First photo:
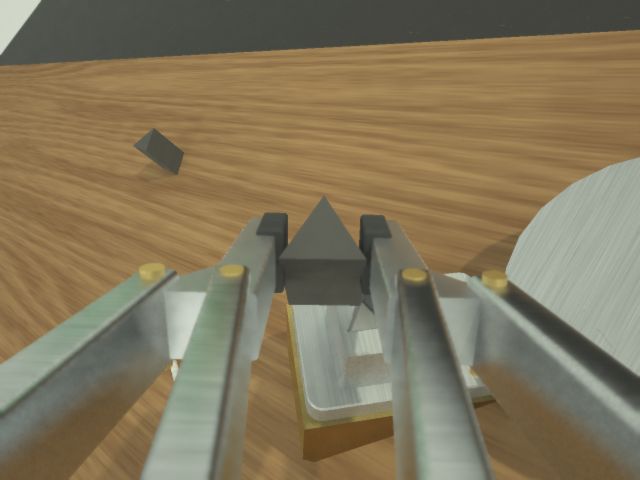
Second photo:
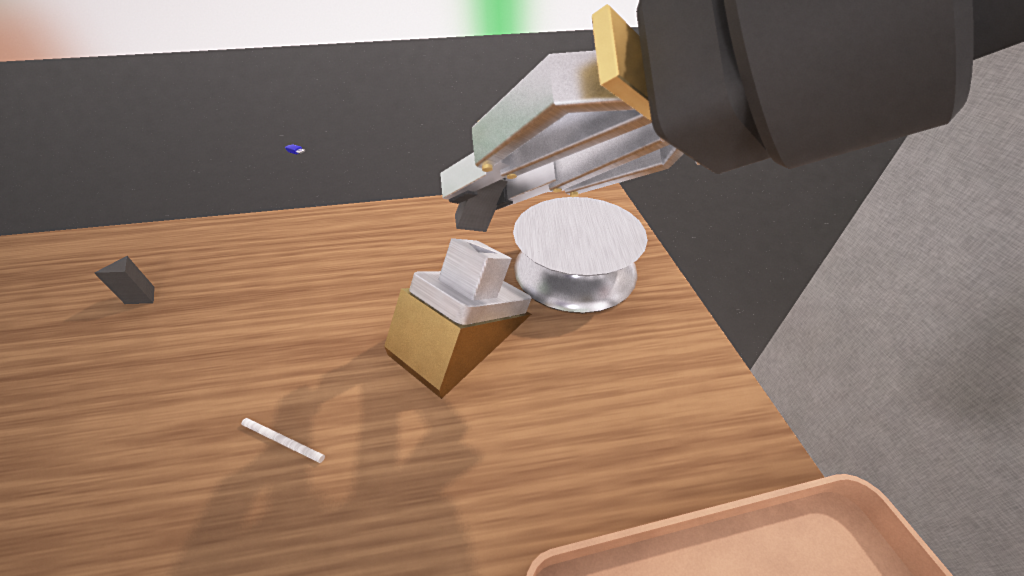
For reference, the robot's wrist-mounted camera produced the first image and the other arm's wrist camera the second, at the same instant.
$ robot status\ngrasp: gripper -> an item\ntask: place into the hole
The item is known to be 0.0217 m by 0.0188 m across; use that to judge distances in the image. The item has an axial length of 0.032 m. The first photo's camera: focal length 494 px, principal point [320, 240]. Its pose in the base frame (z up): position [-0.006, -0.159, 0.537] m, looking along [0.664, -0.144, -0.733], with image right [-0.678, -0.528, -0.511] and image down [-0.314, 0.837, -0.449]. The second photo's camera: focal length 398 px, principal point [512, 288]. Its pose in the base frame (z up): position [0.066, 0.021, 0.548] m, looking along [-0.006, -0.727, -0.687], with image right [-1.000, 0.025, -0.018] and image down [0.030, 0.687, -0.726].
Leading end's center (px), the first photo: [324, 286]
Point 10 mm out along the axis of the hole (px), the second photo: [487, 233]

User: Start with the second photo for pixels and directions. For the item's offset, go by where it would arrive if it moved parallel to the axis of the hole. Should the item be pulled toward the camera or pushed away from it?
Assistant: pushed
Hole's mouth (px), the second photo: [481, 248]
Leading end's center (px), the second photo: [465, 225]
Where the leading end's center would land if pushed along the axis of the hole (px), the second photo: [459, 245]
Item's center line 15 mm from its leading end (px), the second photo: [475, 201]
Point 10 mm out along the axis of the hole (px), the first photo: [380, 293]
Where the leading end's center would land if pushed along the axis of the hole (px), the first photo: [323, 306]

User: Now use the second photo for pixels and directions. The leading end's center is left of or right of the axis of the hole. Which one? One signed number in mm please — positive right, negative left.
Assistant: -13.2

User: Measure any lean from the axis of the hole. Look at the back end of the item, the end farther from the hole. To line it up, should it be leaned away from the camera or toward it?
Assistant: Away

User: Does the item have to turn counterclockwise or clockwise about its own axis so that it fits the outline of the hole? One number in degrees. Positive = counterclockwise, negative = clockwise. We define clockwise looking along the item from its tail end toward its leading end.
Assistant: 11
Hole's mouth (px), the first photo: [376, 309]
